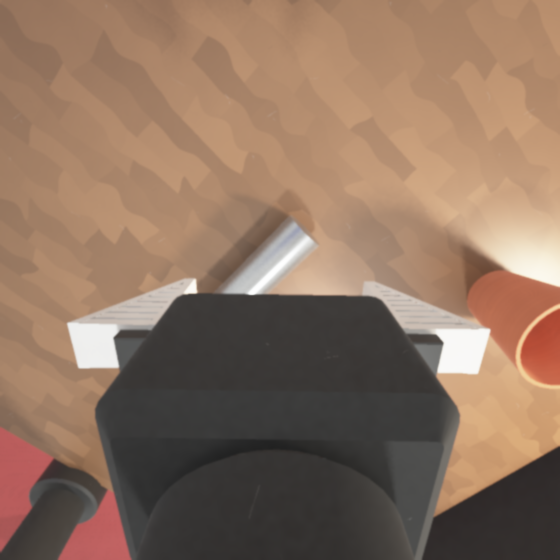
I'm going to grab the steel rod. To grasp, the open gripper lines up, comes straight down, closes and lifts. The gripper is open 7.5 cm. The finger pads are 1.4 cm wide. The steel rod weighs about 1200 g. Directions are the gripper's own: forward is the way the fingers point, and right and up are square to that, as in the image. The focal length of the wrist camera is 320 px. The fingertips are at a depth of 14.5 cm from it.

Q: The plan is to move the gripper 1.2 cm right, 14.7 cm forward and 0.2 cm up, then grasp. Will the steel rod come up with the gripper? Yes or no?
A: No

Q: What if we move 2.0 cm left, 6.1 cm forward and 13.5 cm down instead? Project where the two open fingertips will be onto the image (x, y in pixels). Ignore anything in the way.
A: [203, 419] and [299, 421]

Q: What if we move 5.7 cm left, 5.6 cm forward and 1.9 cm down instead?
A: [131, 284] and [249, 285]

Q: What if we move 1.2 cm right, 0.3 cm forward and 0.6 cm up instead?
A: [222, 277] and [388, 280]

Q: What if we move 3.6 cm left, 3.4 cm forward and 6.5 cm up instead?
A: [127, 137] and [285, 139]

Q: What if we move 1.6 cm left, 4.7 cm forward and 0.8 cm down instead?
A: [190, 273] and [316, 275]

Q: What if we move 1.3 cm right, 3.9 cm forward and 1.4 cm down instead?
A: [236, 288] and [365, 290]

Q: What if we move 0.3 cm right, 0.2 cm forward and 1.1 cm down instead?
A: [206, 312] and [366, 314]
